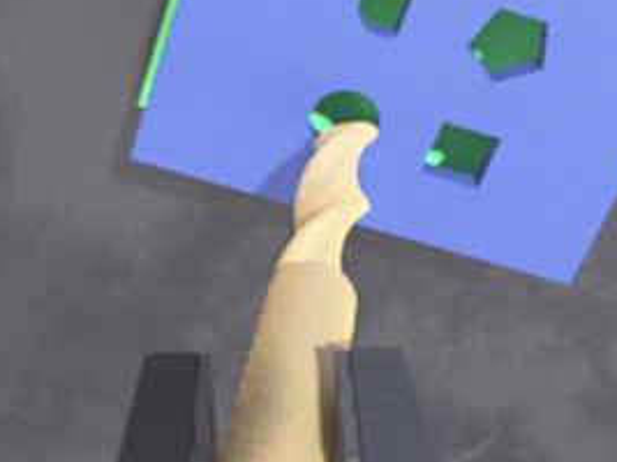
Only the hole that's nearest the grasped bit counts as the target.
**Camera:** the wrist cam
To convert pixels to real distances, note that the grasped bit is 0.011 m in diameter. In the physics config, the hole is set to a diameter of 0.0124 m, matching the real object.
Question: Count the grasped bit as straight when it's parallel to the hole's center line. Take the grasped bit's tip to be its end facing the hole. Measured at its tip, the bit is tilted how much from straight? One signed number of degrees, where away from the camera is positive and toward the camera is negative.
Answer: +6°
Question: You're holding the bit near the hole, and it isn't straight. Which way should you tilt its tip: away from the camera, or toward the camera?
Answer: toward
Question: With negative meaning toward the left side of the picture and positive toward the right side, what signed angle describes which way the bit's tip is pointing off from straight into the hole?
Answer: +6°
